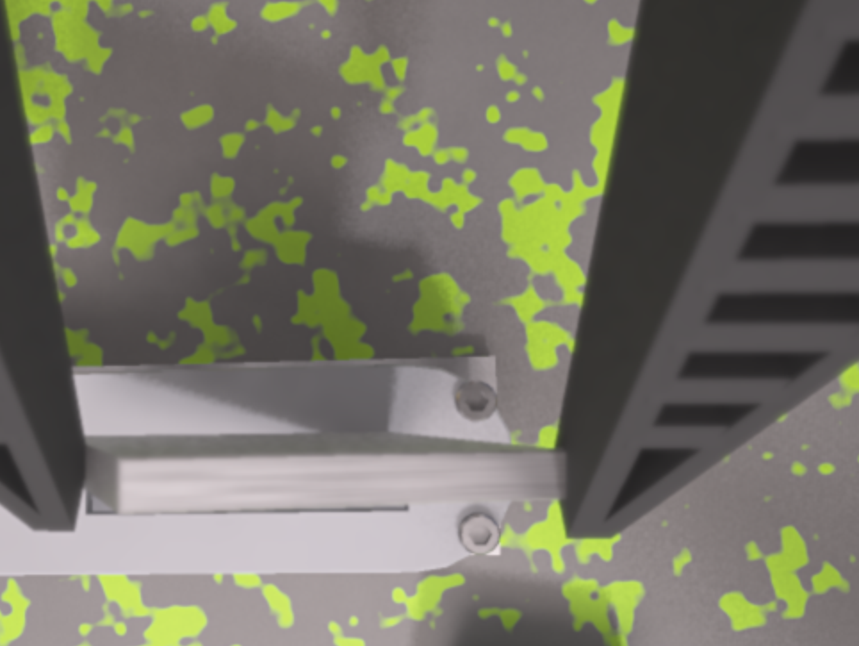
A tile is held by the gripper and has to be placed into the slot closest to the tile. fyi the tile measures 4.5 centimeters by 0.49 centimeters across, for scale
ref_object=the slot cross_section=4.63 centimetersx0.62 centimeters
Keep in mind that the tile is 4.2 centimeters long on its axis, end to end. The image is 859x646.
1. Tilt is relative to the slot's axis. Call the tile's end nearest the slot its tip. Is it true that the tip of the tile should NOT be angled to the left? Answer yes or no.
yes

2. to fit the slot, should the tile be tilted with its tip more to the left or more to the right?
right

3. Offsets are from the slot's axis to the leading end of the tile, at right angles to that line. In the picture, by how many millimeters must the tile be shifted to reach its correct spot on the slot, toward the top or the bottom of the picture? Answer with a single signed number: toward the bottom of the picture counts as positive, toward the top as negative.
+6.3 mm

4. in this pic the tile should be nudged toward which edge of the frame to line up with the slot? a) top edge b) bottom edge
b

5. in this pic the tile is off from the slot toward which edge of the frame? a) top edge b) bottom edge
a
